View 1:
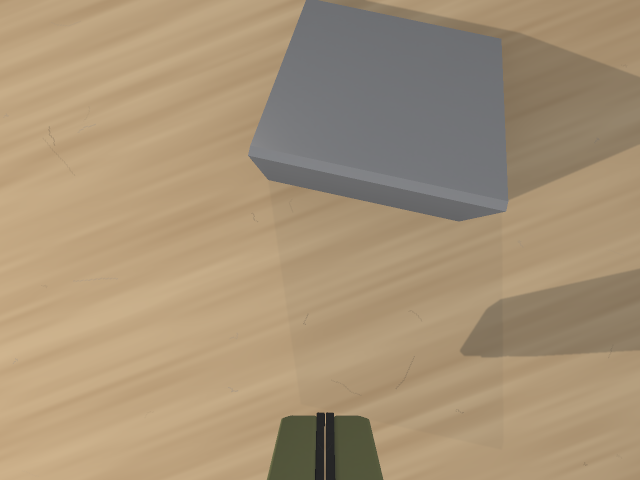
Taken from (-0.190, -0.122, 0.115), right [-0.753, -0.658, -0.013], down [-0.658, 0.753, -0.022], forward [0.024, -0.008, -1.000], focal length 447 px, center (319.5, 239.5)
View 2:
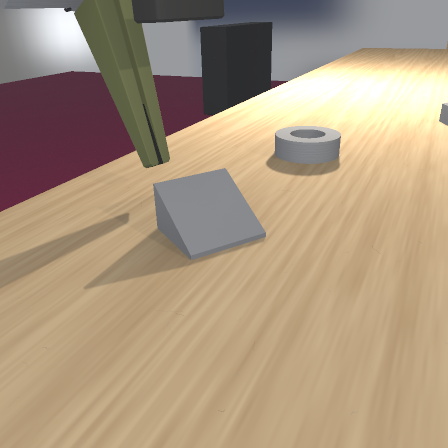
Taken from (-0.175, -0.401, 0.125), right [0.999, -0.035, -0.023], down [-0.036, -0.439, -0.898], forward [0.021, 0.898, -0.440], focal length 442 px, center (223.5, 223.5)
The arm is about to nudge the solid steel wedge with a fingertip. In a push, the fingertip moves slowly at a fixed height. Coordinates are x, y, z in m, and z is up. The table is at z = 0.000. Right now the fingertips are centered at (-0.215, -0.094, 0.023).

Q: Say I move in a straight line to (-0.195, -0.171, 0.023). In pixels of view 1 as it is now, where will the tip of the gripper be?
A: (497, 87)

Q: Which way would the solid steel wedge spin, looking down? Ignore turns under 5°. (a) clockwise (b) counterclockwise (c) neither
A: b

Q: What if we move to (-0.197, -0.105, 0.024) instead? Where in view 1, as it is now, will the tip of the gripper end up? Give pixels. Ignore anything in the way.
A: (297, 334)

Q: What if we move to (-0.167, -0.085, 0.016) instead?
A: (137, 308)

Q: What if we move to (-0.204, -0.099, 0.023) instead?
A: (304, 377)

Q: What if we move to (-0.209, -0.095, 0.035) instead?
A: (304, 436)
